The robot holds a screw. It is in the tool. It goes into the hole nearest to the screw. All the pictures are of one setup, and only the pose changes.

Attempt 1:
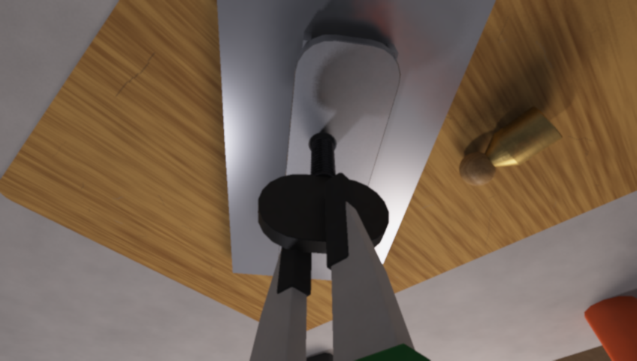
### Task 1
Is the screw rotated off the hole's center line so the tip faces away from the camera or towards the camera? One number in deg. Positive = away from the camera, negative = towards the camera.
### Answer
0
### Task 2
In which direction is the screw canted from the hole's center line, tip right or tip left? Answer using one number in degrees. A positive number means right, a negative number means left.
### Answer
0
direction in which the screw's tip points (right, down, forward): [0.00, -0.64, 0.77]

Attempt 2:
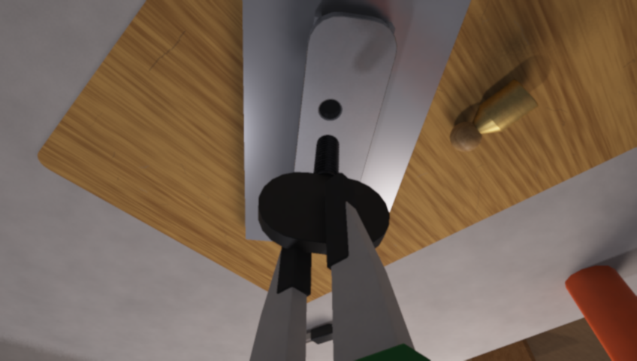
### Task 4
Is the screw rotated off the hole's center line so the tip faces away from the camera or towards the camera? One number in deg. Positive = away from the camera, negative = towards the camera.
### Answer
-2
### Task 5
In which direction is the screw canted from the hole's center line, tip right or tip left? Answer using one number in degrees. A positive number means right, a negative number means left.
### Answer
3
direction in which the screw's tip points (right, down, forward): [0.06, -0.67, 0.74]

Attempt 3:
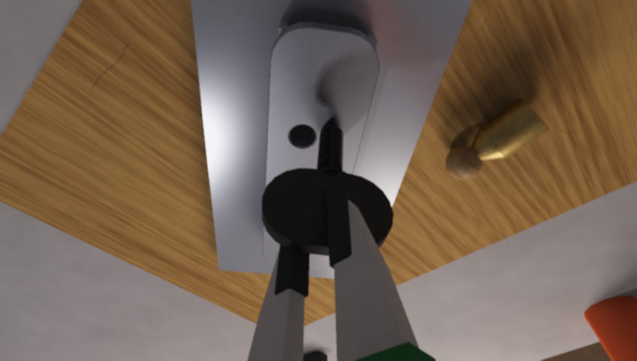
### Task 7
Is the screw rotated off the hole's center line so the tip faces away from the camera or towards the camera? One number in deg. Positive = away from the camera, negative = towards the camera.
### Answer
-9
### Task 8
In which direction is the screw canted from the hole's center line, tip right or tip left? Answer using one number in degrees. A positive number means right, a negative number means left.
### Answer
4
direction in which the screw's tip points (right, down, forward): [0.06, -0.76, 0.65]

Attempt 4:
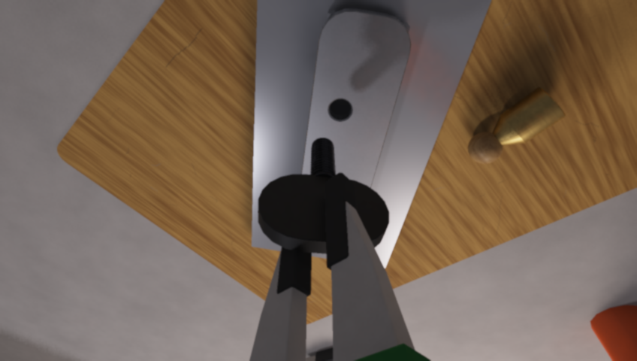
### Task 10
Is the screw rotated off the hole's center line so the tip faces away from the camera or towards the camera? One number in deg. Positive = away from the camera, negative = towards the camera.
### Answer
-4
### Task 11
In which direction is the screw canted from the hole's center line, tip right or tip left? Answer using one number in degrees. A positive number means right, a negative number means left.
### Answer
-5
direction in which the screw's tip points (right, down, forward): [0.00, -0.64, 0.77]
